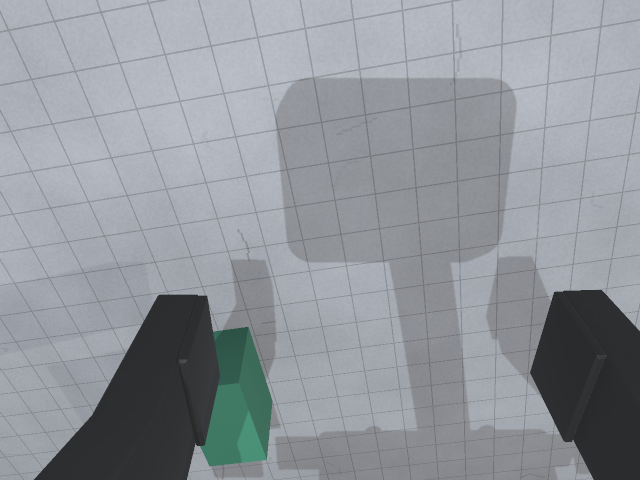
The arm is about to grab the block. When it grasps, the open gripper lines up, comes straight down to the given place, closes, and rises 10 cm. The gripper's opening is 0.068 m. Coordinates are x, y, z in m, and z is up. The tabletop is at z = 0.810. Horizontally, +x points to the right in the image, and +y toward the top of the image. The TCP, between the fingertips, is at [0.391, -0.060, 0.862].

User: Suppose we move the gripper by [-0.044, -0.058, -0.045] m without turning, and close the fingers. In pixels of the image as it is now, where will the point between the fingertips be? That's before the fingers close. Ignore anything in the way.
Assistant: [225, 373]

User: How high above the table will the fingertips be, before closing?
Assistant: 0.008 m

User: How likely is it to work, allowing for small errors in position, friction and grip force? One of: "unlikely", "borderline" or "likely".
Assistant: likely
